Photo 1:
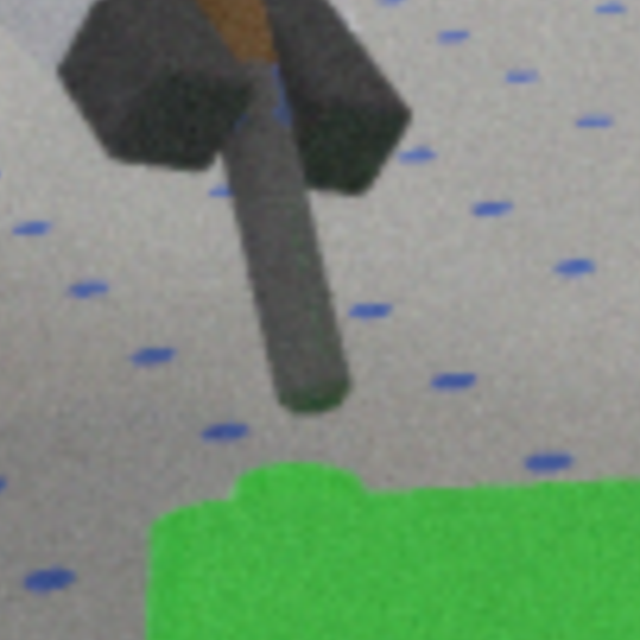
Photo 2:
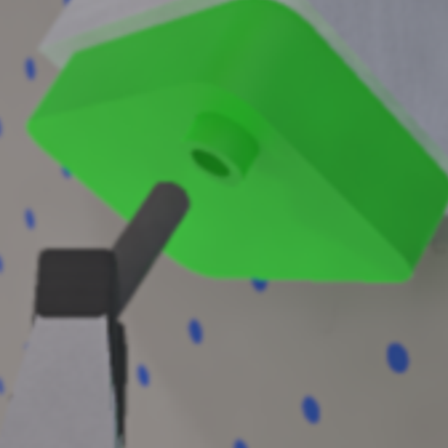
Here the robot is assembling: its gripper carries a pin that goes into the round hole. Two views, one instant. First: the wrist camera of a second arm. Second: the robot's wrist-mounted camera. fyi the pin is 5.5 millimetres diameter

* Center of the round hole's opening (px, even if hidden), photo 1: (299, 488)
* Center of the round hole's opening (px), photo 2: (210, 163)
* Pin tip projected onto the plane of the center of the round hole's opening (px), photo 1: (317, 479)
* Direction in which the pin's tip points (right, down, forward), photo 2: [0.44, -0.76, 0.47]
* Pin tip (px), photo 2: (175, 192)
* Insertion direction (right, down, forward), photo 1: [0.05, 0.92, -0.39]
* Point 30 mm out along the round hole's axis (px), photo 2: (92, 359)
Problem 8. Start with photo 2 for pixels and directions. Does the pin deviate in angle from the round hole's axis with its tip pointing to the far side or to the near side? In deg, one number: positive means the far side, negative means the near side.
14
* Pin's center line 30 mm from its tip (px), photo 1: (230, 27)
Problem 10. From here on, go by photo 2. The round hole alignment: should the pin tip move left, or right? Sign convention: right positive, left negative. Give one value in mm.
2
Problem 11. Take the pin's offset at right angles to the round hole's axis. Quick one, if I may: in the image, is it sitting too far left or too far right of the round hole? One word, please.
left
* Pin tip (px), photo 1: (317, 406)
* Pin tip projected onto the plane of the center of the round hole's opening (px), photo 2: (196, 157)
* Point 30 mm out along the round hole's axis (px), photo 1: (302, 116)
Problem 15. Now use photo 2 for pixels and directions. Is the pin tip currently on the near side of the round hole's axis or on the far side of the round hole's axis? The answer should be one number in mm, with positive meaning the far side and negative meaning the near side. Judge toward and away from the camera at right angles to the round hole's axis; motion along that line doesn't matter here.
1
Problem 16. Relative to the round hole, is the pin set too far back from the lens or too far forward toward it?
Too far back from the lens, 1 mm.
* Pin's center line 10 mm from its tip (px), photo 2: (138, 247)
